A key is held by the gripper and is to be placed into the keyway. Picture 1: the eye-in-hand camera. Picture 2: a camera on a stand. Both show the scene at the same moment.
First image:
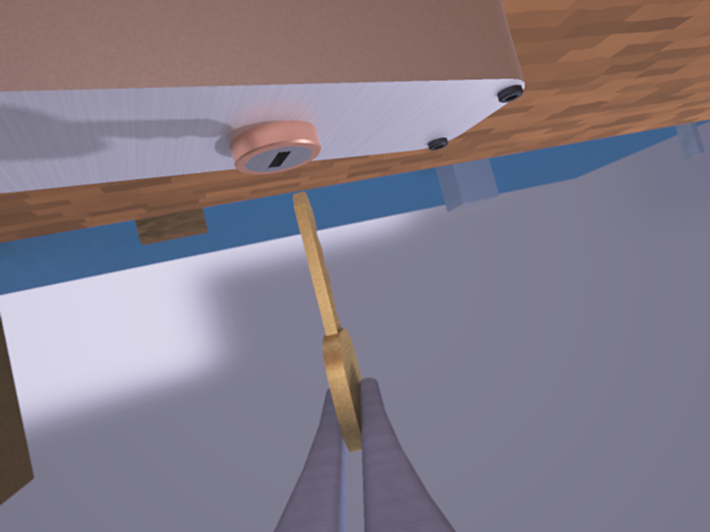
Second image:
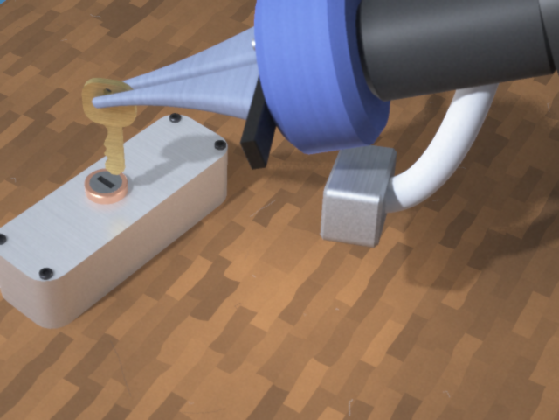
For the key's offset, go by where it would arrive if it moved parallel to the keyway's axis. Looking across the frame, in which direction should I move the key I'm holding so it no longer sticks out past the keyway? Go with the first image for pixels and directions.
To the left.
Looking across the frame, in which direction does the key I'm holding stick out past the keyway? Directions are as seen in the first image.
To the right.
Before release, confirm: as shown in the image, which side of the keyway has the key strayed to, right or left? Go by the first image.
Right
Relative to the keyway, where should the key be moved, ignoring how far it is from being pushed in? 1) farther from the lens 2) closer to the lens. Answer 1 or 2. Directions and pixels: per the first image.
1
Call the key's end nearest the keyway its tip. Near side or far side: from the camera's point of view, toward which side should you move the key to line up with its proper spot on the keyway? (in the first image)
Far side
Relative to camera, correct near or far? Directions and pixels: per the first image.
Far
